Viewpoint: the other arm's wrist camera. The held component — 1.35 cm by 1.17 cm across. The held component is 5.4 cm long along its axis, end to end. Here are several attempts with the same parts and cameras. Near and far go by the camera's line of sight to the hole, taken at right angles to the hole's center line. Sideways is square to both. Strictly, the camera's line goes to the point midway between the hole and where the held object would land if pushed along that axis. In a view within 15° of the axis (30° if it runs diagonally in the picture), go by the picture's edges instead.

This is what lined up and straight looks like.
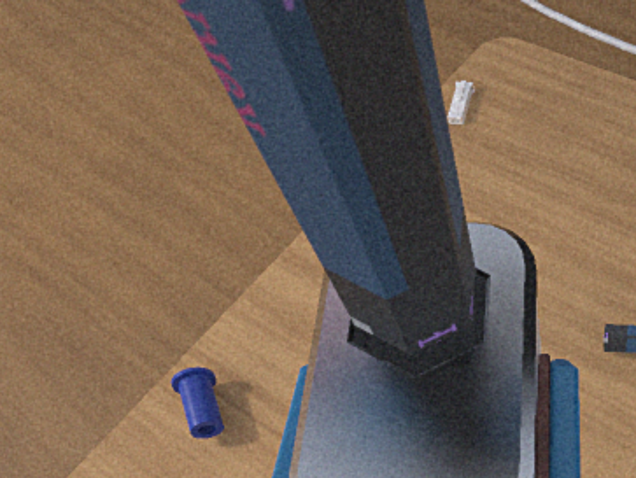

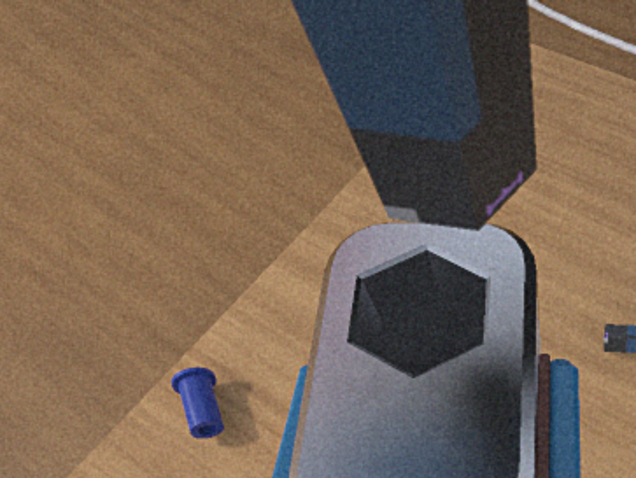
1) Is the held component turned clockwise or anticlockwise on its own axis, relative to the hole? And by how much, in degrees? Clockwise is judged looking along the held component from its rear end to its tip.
Anticlockwise, 21.1°
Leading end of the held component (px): [449, 158]
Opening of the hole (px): [420, 307]

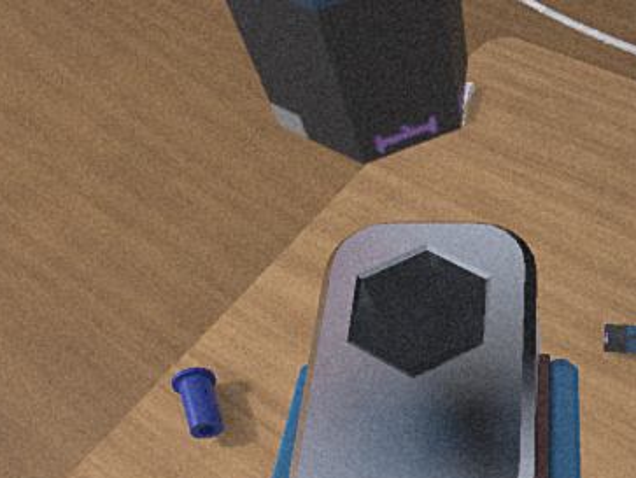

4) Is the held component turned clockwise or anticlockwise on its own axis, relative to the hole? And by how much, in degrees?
Clockwise, 0.1°

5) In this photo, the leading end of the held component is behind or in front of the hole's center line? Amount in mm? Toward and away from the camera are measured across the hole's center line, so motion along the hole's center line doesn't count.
In front, 0.8 mm
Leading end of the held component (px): [377, 91]
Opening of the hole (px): [420, 307]

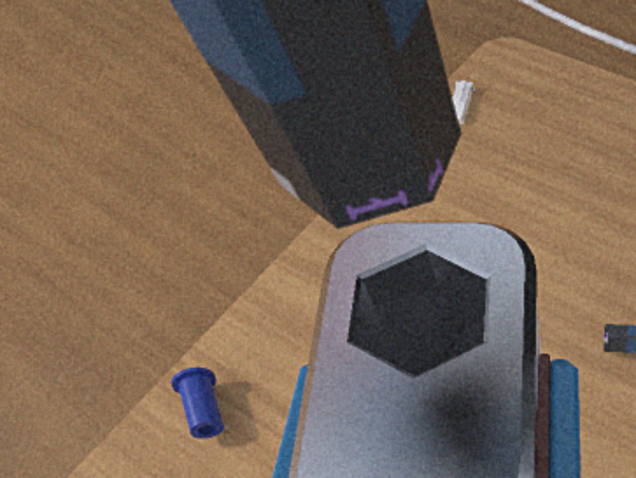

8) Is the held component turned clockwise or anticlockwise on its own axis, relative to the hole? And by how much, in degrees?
Clockwise, 12.6°

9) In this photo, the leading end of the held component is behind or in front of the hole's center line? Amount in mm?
In front, 1.8 mm
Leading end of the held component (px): [371, 158]
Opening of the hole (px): [420, 307]

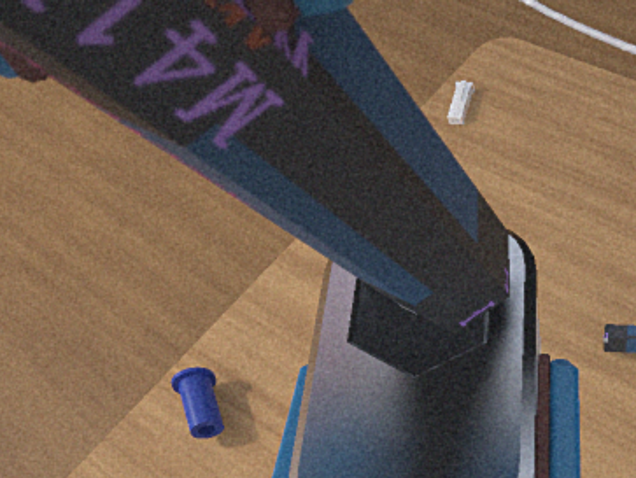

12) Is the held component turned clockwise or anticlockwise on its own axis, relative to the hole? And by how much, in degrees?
0.0°

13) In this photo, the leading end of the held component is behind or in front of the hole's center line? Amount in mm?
Behind, 1.8 mm
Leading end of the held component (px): [455, 270]
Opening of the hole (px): [420, 307]
